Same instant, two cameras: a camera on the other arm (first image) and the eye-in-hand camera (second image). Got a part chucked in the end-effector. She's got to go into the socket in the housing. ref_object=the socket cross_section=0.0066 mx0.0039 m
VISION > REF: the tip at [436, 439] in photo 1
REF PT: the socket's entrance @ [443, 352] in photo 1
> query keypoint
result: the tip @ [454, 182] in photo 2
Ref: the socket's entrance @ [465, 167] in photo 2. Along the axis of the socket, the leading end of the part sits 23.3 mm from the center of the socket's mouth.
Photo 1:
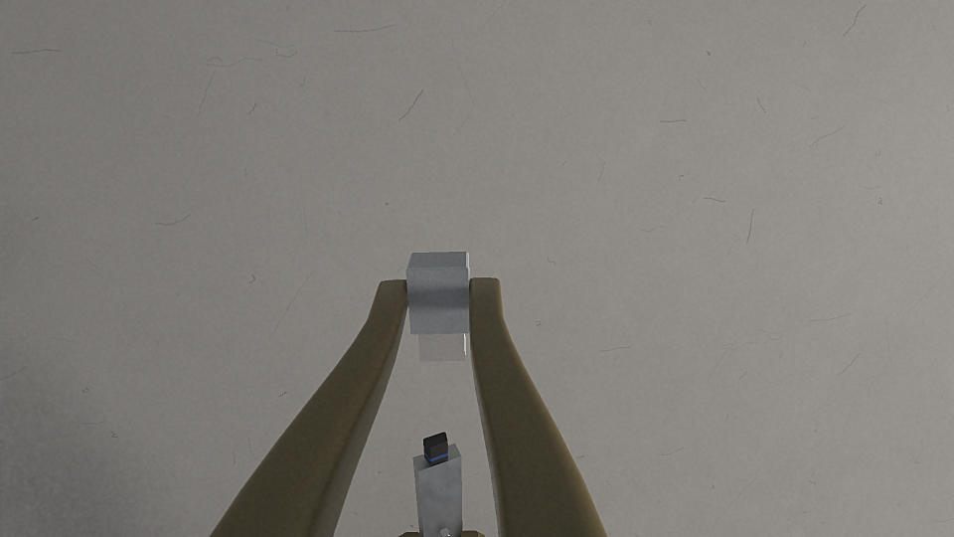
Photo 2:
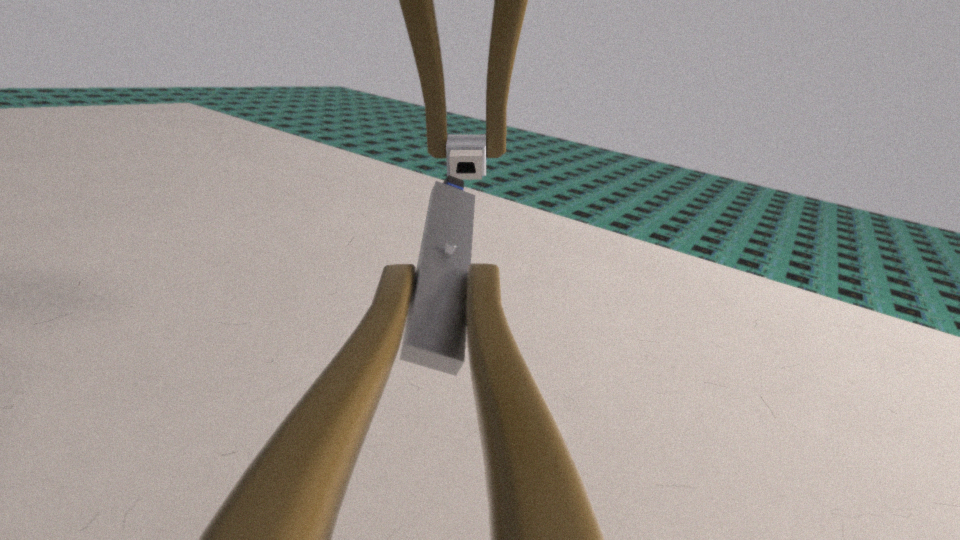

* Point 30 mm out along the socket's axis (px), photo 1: [448, 453]
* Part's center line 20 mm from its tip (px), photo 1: [438, 489]
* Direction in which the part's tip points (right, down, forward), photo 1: [0.01, -0.84, -0.54]
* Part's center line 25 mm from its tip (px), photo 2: [448, 232]
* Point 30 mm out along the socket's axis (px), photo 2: [463, 199]
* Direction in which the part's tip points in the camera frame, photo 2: [0.03, -0.63, 0.78]
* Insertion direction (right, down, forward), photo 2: [0.00, -0.46, 0.89]
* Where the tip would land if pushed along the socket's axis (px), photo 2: [457, 159]
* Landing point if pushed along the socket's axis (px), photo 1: [431, 358]

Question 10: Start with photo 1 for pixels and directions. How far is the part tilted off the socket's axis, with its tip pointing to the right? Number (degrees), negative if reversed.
1

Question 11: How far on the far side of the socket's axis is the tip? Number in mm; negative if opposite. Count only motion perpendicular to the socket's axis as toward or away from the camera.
-2.5

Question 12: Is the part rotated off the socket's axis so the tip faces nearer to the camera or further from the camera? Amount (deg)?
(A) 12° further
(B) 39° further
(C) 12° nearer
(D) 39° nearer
C

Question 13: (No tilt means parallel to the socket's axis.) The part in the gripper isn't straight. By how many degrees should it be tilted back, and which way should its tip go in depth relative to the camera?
12°, tip away from the camera

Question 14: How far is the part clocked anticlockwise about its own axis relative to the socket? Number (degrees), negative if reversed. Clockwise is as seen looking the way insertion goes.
-23

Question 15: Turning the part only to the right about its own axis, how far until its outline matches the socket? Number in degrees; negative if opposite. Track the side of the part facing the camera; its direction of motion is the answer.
-23

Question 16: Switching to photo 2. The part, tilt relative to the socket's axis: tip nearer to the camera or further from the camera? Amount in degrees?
12° nearer

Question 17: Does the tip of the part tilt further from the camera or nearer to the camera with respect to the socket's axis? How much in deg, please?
12° nearer
